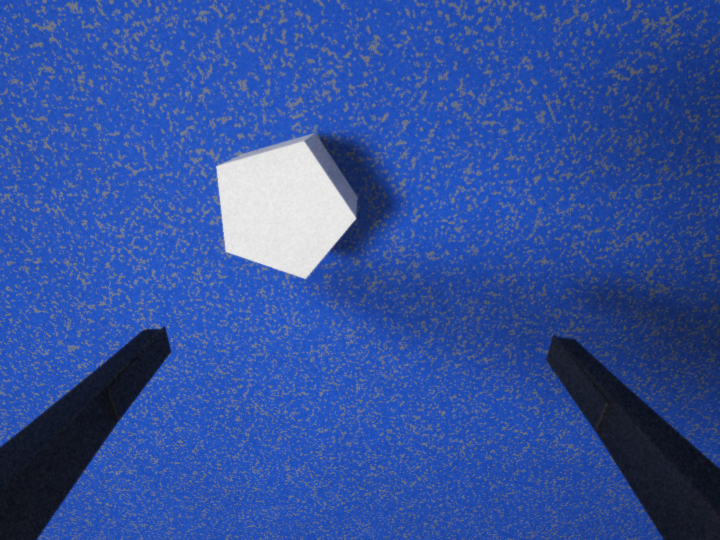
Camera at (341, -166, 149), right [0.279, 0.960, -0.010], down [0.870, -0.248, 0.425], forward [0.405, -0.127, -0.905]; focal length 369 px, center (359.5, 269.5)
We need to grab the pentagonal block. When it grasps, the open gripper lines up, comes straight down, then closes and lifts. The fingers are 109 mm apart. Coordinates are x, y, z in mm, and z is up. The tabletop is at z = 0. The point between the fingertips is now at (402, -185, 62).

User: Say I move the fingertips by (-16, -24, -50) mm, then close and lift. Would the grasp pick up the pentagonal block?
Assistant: No

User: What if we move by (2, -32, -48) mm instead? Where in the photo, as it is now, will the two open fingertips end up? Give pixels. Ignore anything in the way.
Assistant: (158, 291) and (419, 296)

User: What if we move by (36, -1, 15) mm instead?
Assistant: (203, 470) and (578, 478)

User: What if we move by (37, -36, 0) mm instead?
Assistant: (126, 449) and (447, 456)

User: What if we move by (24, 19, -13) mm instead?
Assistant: (273, 360) and (595, 367)

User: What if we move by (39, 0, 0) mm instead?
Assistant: (227, 434) and (557, 441)

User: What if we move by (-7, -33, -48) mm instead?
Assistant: (144, 272) and (411, 278)

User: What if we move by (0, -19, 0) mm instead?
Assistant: (110, 353) and (482, 362)

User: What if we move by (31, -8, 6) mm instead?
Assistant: (186, 436) and (539, 443)
